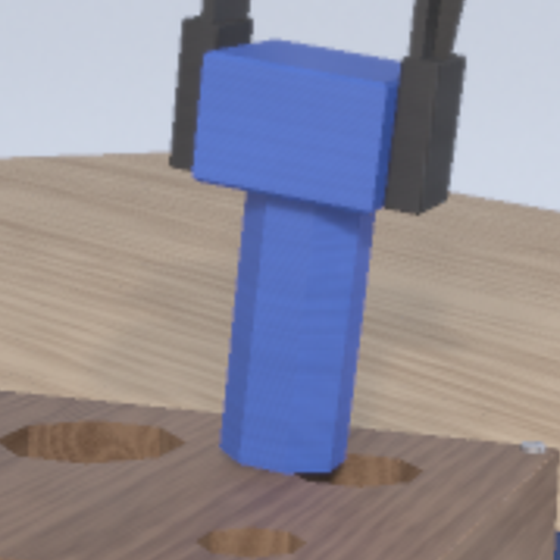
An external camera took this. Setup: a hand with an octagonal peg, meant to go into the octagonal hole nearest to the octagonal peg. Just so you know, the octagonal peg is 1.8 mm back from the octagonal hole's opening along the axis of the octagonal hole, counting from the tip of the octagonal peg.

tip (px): (282, 453)
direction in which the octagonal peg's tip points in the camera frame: [-0.14, 0.93, 0.33]
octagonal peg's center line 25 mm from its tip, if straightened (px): (284, 345)
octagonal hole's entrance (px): (355, 470)

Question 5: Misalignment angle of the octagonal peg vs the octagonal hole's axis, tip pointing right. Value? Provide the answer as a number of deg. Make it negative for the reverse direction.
-5

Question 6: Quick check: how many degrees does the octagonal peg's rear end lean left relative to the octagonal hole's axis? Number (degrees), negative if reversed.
-5

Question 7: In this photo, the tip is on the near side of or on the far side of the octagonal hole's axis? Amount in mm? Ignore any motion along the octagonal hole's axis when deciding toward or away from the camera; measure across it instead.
Unclear from this view: probably between 2 mm to the far side and 15 mm to the far side. A closer look or another angle would help.

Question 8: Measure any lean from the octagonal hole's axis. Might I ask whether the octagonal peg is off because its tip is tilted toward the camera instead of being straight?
No

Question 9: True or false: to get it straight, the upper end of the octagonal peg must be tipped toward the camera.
False
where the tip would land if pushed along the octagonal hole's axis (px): (282, 461)
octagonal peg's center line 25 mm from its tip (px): (294, 348)
